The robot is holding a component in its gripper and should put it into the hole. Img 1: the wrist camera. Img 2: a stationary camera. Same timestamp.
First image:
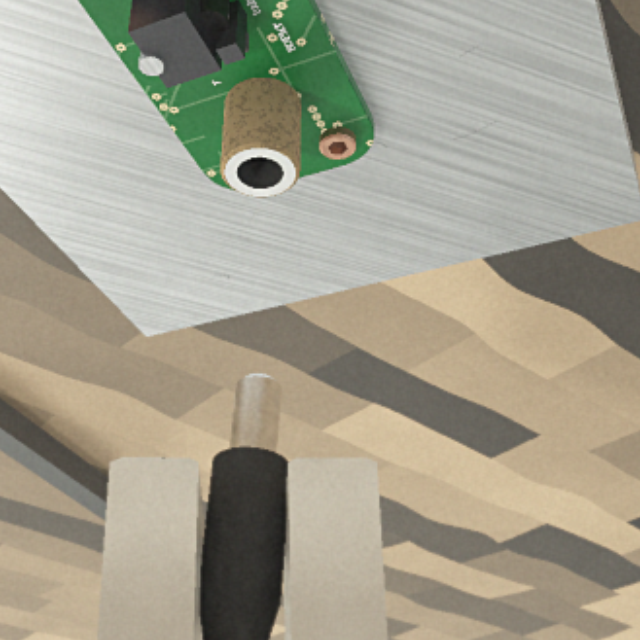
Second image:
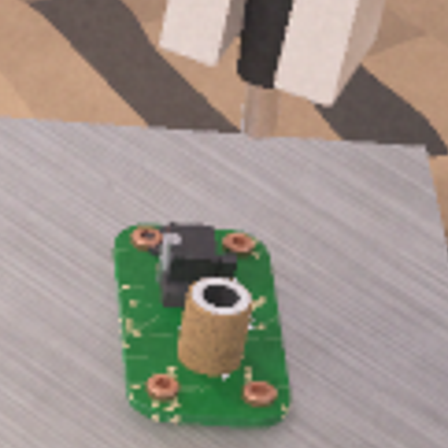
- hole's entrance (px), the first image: [260, 173]

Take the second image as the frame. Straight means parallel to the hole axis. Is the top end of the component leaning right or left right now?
Left

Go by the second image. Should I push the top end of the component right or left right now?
Right
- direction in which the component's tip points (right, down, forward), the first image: [0.08, -0.87, 0.49]
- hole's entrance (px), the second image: [220, 296]
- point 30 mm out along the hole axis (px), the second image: [250, 141]

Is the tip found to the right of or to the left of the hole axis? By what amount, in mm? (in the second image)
0.8 mm right
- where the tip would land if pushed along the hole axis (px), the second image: [225, 299]
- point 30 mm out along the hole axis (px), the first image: [252, 366]
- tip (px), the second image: [257, 133]
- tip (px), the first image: [259, 381]
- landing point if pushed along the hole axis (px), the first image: [266, 174]
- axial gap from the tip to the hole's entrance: 32.0 mm

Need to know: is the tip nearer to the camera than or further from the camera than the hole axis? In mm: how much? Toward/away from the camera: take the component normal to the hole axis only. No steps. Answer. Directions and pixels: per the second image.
0.5 mm nearer

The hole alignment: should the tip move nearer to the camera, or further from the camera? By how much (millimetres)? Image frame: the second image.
0.5 mm further
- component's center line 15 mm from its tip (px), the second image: [269, 49]
